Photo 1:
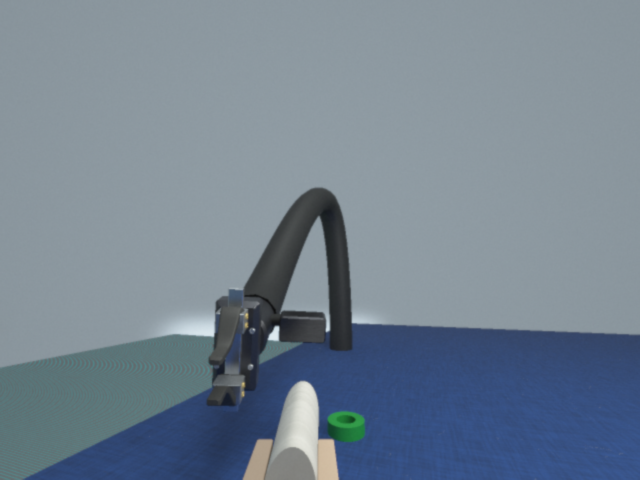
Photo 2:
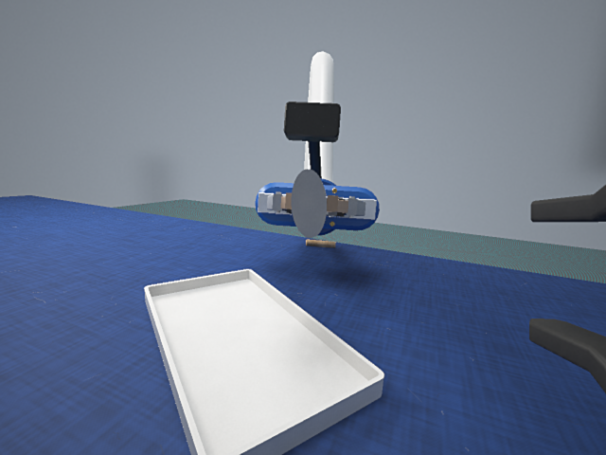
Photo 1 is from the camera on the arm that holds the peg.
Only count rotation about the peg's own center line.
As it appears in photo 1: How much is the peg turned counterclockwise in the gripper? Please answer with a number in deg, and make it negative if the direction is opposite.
-6.2
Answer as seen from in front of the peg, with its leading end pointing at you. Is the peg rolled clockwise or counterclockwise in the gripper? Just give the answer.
Counterclockwise
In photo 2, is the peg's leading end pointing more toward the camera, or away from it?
Toward
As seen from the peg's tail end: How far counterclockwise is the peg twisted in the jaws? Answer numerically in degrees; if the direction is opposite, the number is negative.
-6.2
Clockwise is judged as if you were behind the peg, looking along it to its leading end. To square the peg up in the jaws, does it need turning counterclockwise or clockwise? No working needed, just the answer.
Counterclockwise
